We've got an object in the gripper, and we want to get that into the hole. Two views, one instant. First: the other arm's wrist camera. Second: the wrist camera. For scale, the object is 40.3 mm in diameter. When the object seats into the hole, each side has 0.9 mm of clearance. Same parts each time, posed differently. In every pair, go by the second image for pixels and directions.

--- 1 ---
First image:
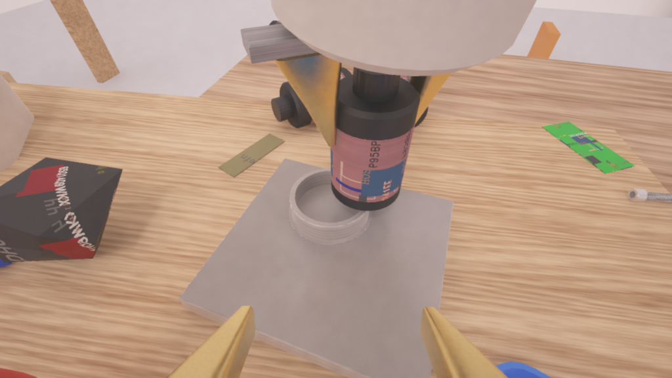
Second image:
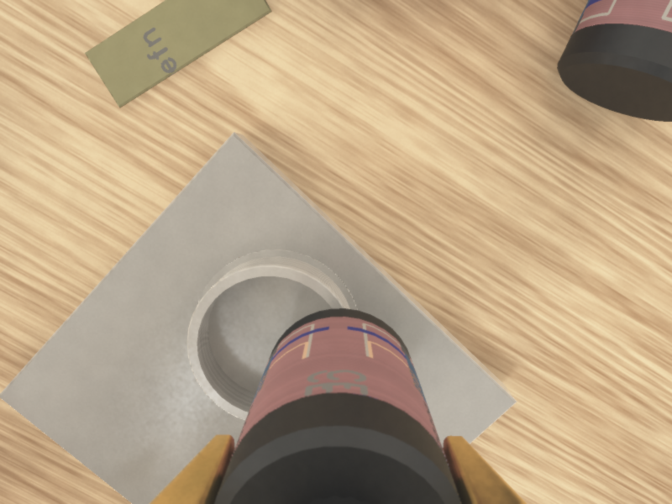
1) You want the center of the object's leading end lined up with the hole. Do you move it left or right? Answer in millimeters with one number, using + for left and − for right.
20.6
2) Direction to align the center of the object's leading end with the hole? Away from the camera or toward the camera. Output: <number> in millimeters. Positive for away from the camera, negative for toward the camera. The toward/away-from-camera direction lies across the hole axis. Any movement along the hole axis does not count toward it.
-2.7
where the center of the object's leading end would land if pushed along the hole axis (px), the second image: (340, 369)

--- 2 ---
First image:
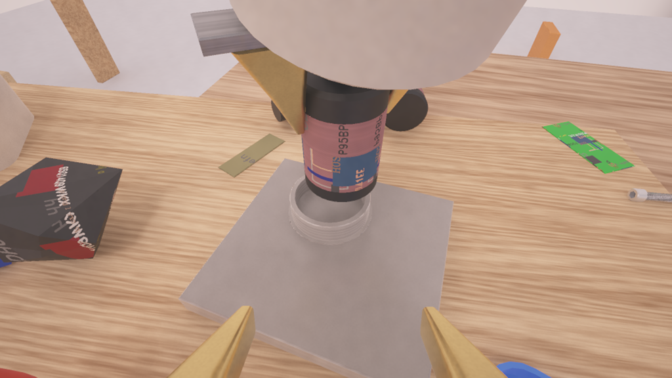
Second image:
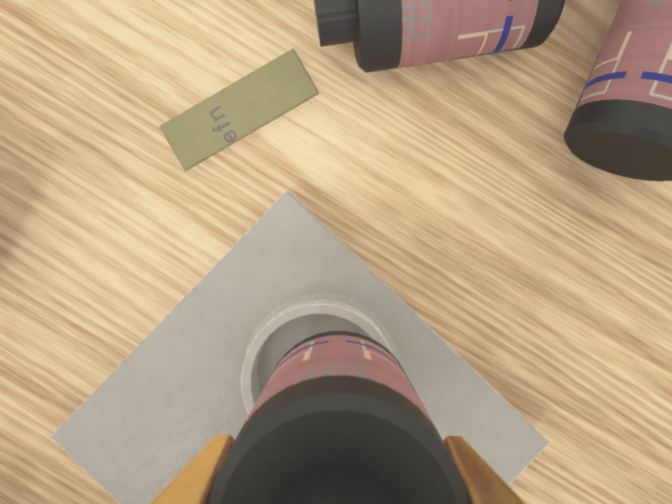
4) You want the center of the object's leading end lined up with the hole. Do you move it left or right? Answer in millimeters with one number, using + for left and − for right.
6.1
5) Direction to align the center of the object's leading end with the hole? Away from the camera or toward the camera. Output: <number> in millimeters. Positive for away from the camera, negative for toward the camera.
-1.3
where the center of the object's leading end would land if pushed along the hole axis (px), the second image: (338, 388)

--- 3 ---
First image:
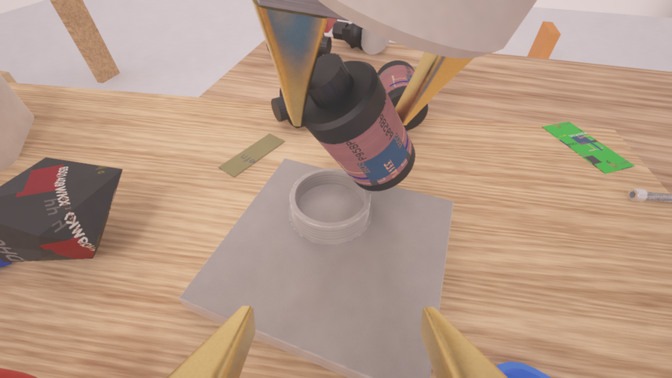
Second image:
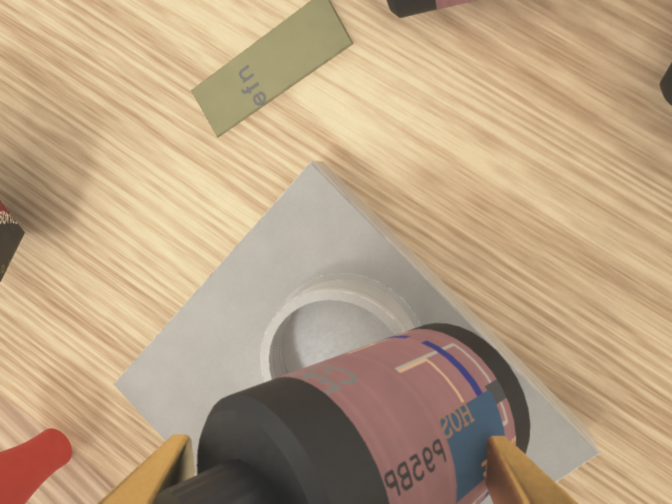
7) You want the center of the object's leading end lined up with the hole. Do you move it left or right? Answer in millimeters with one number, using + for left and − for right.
33.2
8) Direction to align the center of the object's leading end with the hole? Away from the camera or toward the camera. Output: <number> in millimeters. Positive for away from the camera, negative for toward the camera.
10.2
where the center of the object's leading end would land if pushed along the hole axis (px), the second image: (455, 379)

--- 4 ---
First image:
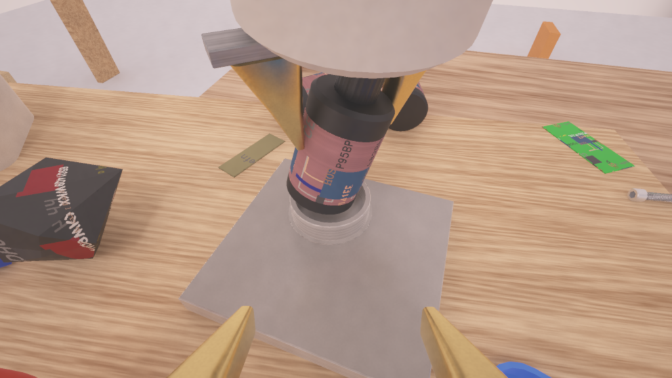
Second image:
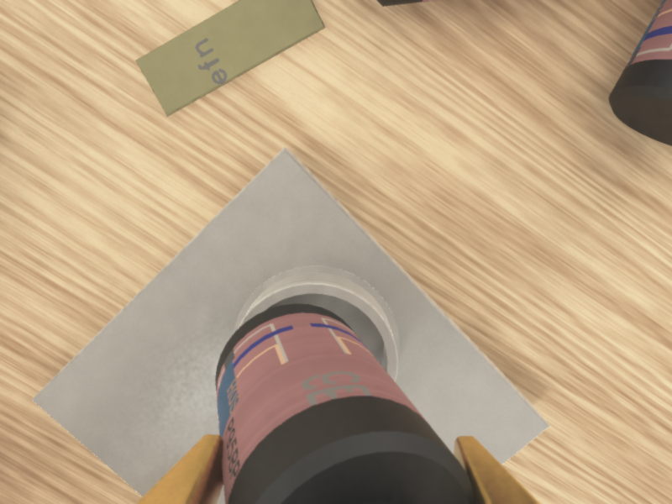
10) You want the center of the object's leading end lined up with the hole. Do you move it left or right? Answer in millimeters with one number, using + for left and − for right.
-6.0
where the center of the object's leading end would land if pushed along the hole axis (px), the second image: (292, 362)

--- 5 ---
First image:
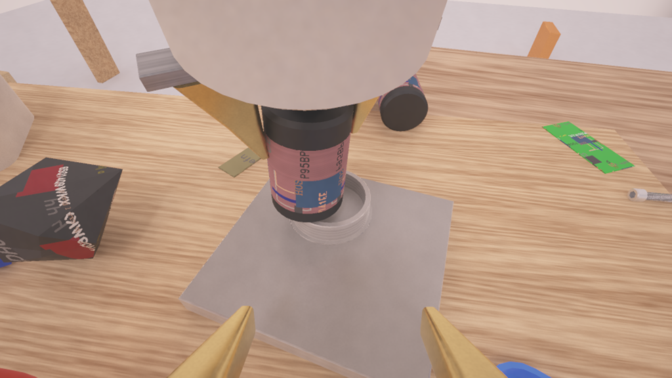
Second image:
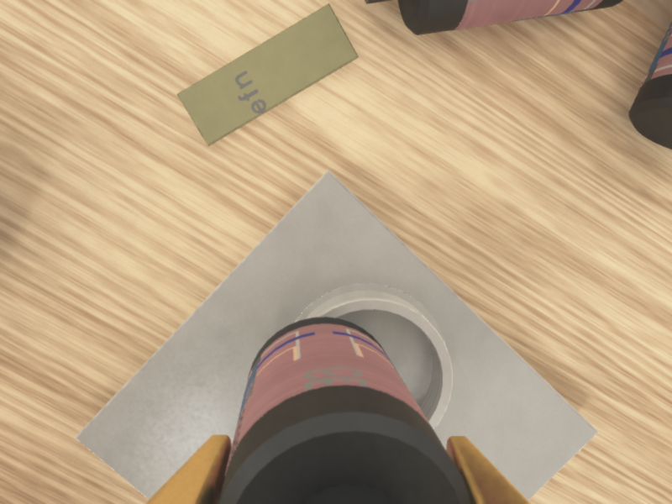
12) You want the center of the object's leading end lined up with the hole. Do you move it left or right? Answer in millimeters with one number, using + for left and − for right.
-13.8
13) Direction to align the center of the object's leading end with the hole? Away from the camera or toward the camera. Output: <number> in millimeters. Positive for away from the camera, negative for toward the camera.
2.2
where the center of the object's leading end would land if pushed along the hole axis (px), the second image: (321, 381)
